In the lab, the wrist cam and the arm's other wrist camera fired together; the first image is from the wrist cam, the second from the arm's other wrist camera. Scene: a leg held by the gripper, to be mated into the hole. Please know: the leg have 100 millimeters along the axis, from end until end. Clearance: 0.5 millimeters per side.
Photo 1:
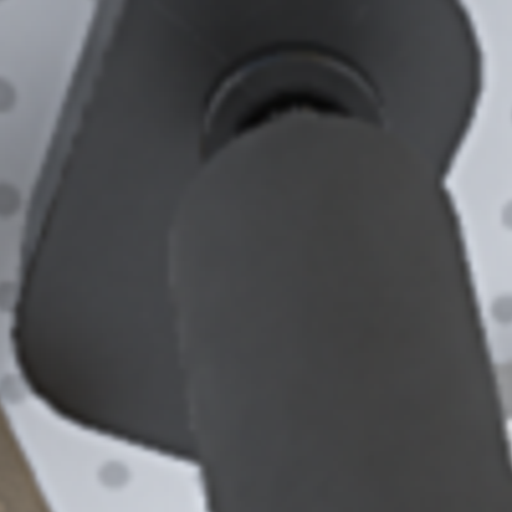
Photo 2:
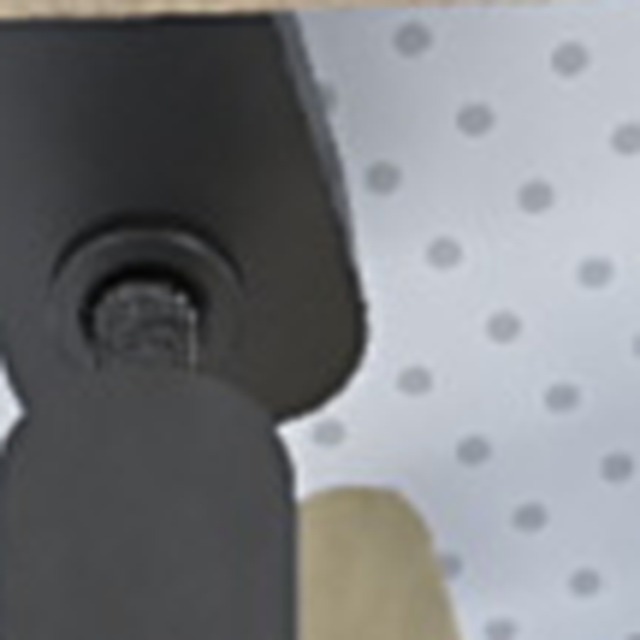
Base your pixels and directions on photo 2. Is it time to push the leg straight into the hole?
Yes. It's lined up and straight, so guide it straight in.

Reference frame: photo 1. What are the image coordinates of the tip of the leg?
(297, 158)

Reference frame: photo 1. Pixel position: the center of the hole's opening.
(296, 151)

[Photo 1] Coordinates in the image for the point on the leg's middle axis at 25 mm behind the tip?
(318, 267)

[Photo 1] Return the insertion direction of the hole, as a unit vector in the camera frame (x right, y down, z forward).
[-0.10, -0.62, 0.78]

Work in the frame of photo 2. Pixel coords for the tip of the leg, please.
(144, 325)

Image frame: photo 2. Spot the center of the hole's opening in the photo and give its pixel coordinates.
(146, 317)

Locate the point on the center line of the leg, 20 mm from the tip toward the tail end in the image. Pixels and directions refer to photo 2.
(143, 462)

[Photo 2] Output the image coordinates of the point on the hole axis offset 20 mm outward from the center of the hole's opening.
(146, 450)

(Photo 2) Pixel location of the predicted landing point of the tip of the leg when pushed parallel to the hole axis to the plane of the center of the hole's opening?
(144, 316)

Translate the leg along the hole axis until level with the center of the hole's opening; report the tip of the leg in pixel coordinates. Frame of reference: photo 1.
(296, 152)
